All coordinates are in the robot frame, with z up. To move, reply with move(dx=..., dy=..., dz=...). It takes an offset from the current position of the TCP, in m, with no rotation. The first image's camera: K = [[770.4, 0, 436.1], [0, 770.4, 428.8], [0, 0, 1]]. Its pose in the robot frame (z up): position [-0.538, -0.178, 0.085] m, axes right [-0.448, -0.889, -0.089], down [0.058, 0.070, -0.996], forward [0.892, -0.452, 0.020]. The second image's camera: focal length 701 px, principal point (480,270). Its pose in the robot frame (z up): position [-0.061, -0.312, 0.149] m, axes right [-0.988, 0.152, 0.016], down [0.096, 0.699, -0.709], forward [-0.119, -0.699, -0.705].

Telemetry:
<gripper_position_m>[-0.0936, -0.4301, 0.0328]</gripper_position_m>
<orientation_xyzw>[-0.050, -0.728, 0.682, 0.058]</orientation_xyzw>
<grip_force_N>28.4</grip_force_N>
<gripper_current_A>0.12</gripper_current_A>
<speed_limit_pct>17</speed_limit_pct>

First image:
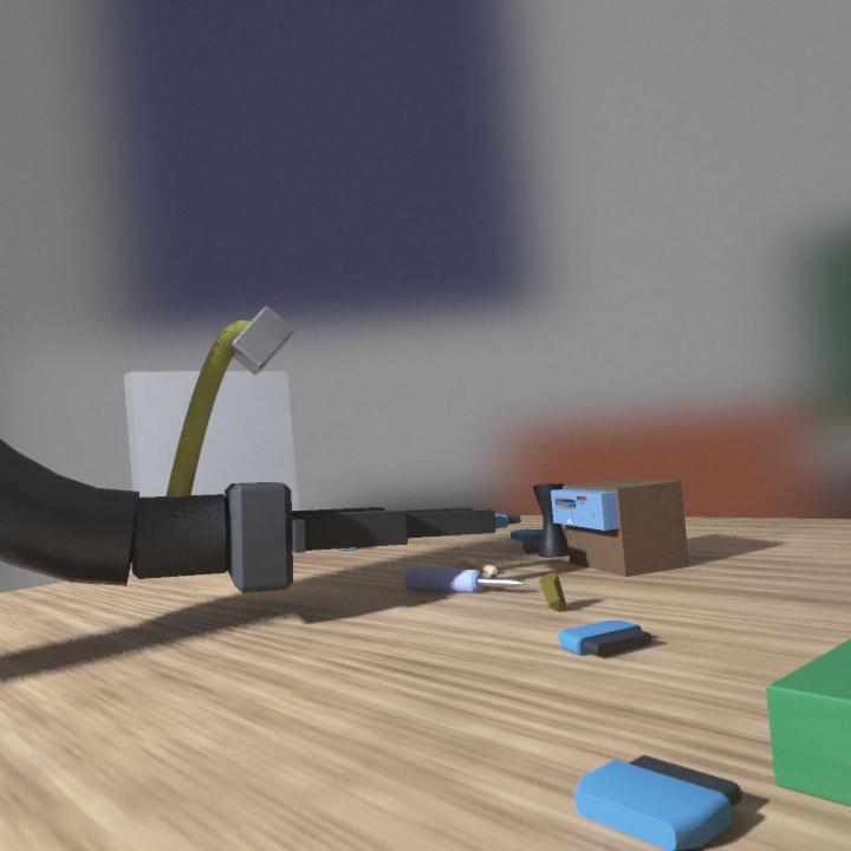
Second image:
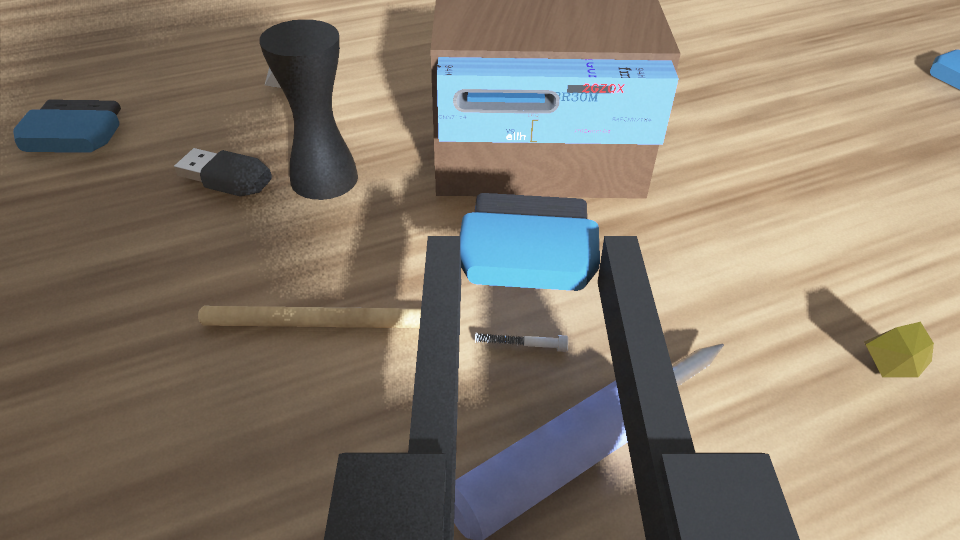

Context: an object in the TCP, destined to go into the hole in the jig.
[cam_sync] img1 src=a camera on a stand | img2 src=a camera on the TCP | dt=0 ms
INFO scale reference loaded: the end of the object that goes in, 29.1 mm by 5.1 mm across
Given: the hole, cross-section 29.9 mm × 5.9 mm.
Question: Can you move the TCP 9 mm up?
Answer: move(dx=0.0000, dy=0.0000, dz=0.0090)

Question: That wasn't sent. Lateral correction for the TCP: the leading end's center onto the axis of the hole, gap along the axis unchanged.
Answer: move(dx=0.0056, dy=-0.0009, dz=0.0049)
